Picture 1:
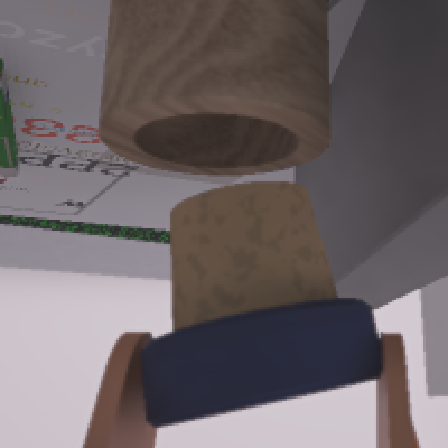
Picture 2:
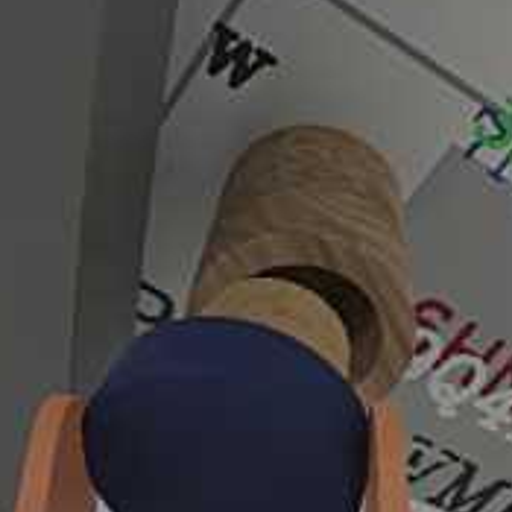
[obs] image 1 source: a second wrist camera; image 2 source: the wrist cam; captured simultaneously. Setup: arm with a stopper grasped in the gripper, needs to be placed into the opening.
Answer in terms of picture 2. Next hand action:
Tilt the stopper's tail end 10° right, pivoting on its leading end. Shift the stopper 3.2 mm right and 3.7 mm away from the camera. Then slide it straight in.
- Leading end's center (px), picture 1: (240, 204)
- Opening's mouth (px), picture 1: (218, 143)
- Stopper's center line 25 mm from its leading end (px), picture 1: (268, 384)
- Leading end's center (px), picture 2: (274, 344)
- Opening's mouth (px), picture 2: (299, 336)
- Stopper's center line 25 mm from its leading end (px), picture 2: (218, 471)
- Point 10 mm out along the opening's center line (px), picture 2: (295, 379)
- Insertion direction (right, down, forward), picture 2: [0.01, -0.37, 0.93]
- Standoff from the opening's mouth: 8.0 mm
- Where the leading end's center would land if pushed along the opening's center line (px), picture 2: (278, 311)
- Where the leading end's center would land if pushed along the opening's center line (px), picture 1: (241, 152)
